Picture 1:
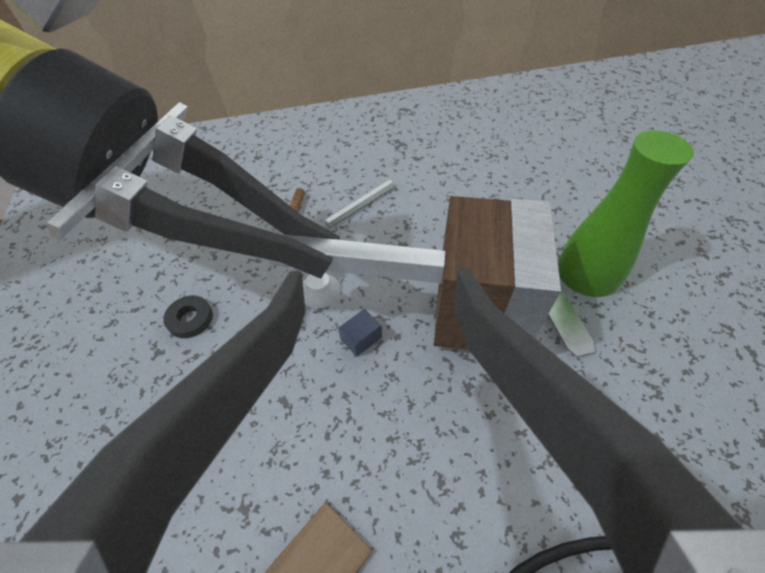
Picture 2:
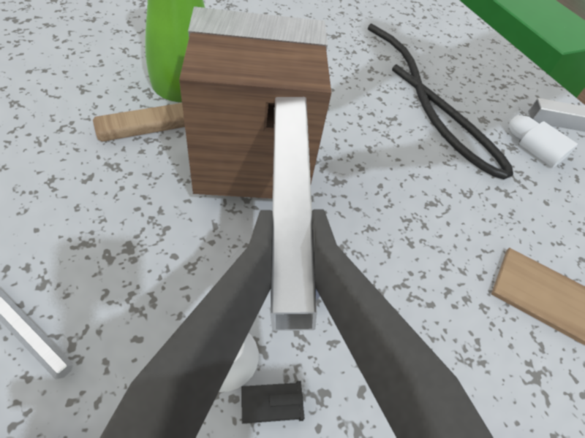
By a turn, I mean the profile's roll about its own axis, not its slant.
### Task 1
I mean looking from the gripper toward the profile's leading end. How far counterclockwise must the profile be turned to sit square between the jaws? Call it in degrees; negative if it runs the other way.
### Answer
0
